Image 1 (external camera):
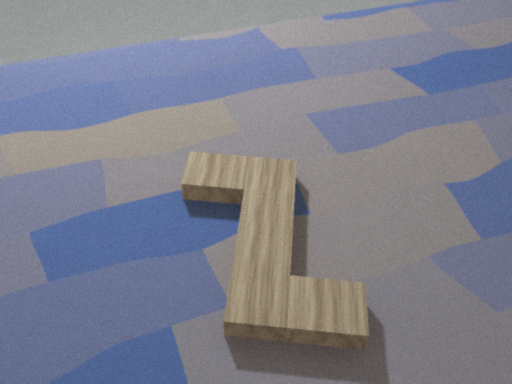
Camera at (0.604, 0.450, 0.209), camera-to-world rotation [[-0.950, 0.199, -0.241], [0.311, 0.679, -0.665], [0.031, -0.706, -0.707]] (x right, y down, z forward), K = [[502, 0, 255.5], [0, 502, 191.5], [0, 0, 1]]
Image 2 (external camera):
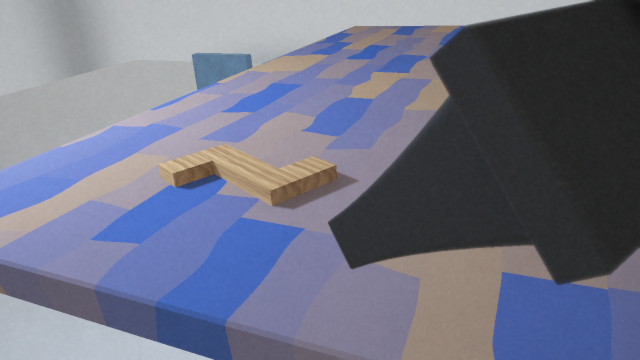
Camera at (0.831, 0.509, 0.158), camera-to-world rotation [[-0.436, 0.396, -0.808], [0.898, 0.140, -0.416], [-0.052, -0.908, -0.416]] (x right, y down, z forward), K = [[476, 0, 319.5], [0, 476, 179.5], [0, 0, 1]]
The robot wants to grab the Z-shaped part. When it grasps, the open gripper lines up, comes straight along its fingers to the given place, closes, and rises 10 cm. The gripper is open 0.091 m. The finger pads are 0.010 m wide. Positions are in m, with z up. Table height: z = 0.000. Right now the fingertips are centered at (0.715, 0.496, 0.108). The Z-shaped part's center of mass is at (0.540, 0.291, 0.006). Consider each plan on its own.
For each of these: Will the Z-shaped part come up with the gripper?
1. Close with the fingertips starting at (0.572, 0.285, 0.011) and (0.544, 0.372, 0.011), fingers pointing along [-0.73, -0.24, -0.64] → No
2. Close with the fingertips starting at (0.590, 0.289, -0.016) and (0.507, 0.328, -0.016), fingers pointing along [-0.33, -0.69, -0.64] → No
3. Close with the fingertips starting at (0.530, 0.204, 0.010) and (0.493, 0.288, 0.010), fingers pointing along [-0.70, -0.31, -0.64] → No
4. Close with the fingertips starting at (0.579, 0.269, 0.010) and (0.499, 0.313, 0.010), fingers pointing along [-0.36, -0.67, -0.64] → Yes
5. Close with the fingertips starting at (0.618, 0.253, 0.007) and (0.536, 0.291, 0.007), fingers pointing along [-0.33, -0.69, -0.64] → No
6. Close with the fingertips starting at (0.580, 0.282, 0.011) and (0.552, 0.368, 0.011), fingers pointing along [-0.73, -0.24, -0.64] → No
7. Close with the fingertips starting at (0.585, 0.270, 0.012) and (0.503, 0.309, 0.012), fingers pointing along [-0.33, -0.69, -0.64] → Yes
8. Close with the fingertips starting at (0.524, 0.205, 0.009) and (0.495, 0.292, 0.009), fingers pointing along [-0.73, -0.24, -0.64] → No
